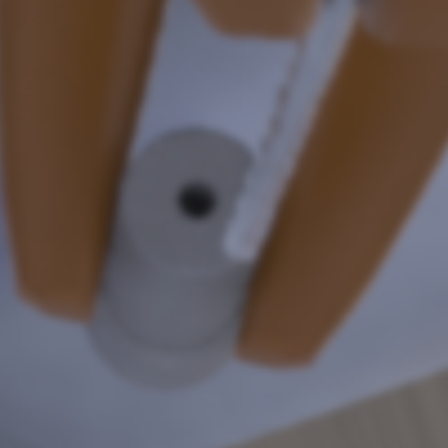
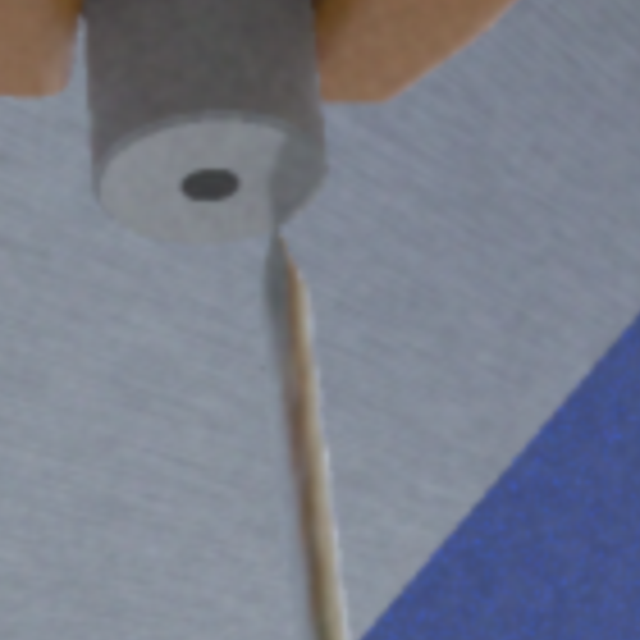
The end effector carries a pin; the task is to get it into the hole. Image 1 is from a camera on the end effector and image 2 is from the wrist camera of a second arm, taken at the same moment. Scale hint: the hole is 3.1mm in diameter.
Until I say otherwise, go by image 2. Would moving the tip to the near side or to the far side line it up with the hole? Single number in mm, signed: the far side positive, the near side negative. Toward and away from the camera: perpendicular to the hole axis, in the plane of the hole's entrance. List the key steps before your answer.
Image 2: tip at x=276, y=229, hole at x=210, y=185
Image 1: tip at x=235, y=257, hole at x=197, y=200
Let g be the gap along the axis, d the offset away from image 2's camera, and s the offset to the right in image 2
s ≈ 3.2 mm
In image 2 it looks 2.6 mm out along the axis: 0.83 g + 0.56 d - 0.01 s = 2.6
In image 1 it looks -3.5 mm out along the axis: 0.28 g - 0.94 d + 0.22 s = -3.5
Solving: g = 0.1 mm, d = 4.5 mm
So: -4.5
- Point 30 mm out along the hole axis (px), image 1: x=232, y=83
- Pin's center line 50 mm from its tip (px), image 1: x=322, y=38
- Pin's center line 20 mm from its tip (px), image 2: x=312, y=567
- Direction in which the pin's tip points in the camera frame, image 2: [-0.01, -0.84, 0.54]
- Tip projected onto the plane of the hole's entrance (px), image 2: x=276, y=227
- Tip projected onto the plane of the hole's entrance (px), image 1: x=235, y=258
